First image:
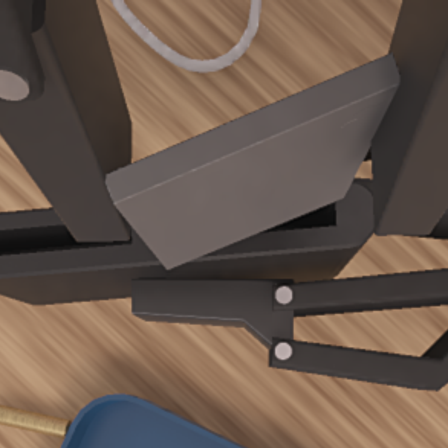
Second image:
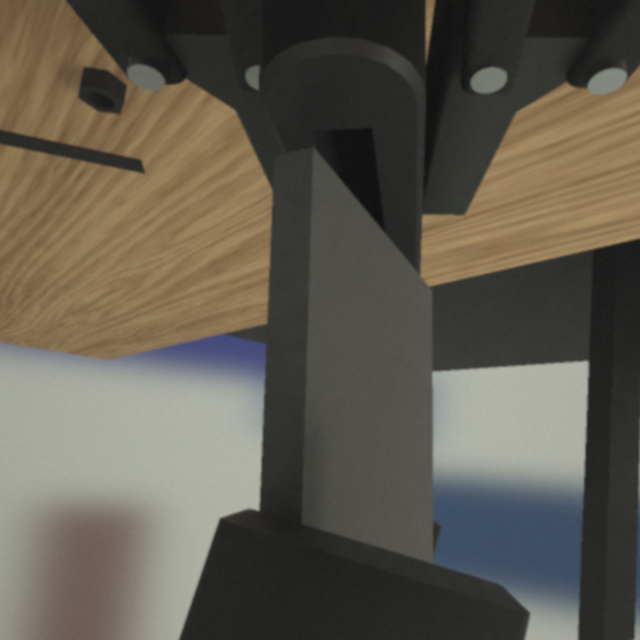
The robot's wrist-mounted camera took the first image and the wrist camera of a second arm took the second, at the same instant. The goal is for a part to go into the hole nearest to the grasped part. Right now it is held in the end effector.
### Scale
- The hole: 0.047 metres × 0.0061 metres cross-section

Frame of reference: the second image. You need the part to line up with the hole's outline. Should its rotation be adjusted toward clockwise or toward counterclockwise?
It should be adjusted toward clockwise.
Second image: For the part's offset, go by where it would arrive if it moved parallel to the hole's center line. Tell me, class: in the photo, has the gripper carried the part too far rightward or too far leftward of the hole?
It has carried it too far rightward.
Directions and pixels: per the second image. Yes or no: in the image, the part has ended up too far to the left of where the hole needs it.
No
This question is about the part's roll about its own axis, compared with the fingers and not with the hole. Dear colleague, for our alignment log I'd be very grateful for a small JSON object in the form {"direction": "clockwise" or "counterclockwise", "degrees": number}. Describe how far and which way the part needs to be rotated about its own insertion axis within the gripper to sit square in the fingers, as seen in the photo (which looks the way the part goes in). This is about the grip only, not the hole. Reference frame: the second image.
{"direction": "clockwise", "degrees": 21}
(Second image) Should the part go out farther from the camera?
Yes
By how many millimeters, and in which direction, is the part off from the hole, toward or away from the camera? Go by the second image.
2.9 mm toward the camera
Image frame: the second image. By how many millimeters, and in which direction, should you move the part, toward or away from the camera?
2.9 mm away from the camera
